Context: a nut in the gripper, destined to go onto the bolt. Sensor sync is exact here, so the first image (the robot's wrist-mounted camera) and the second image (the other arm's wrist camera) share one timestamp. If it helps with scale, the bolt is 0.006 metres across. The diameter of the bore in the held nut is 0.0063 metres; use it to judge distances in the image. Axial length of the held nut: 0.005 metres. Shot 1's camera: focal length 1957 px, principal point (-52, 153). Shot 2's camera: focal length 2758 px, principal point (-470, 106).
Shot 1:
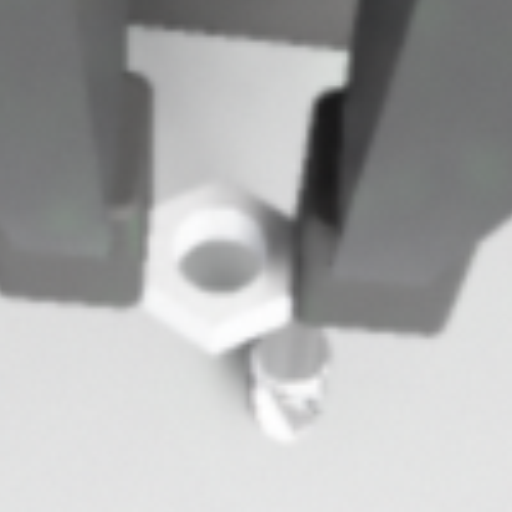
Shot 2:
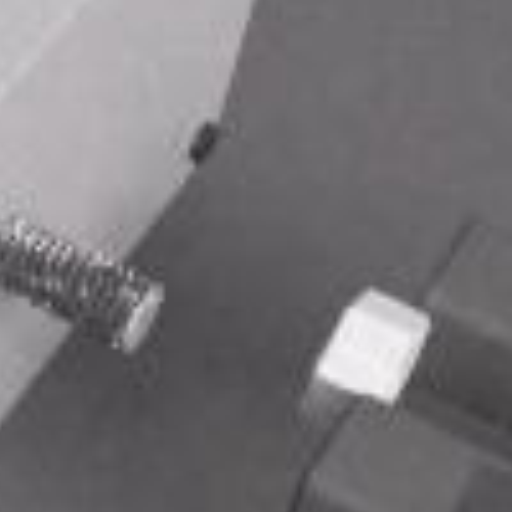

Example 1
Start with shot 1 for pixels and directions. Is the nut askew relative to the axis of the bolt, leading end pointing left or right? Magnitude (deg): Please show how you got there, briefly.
Leading end at (219, 278)
10 mm back along its center line: (220, 223)
If it were straight, that would be at (222, 223)
The difference has a component of 1.4 px left
At about 15.48 px/mm, that's 1.4 / 15.48 = 0.1 mm
Its tail end leans asin(0.1 / 10) = 1° that way, so its leading end points right
Final answer: Right, 1°

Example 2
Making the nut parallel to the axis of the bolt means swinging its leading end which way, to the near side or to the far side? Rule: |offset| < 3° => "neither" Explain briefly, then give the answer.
Leading end at (219, 278)
10 mm back along its center line: (220, 223)
If it were straight, that would be at (222, 223)
The difference has a component of 0.0 px to the far side
At about 14.14 px/mm, that's 0.0 / 14.14 = 0.0 mm
Its tail end leans asin(0.0 / 10) = 0° that way
Final answer: neither

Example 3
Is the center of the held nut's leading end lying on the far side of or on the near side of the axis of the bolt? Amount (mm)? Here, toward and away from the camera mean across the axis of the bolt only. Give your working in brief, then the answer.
Shot 1: leading end at (219, 278), bolt at (292, 352)
Shot 2: leading end at (331, 351), bolt at (144, 320)
Let g be the gap along the axis, d the offset away from shot 1's camera, and s the offset to the right in shot 1
s ≈ -5.8 mm
In shot 1 it looks 4.1 mm out along the axis: 0.33 g + 0.94 d + 0.06 s = 4.1
In shot 2 it looks 13.0 mm out along the axis: 0.98 g + 0.13 d - 0.12 s = 13.0
Solving: g = 12.5 mm, d = 0.3 mm
Final answer: Far side, 0.3 mm

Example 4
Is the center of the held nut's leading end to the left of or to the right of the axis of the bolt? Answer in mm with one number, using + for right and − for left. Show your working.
Leading end at (219, 278), bolt at (292, 352)
Gap along the axis ≈ 12.5 mm
Pushed straight on, it lands at (215, 338)
Its miss has a component of 78.1 px left
Scale that way ≈ 13.46 px/mm
Offset = 78.1 / 13.46 = 5.8 mm
Final answer: -5.8
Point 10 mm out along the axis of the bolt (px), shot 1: (300, 306)
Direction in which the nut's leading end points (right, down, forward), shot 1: [0.11, 0.42, 0.90]
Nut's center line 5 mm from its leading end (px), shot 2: (395, 382)
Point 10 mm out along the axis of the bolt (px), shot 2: (268, 382)
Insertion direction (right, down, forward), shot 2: [-0.81, -0.42, 0.40]
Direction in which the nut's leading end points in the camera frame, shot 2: [-0.82, -0.42, 0.39]
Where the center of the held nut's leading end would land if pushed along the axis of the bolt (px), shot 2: (178, 276)
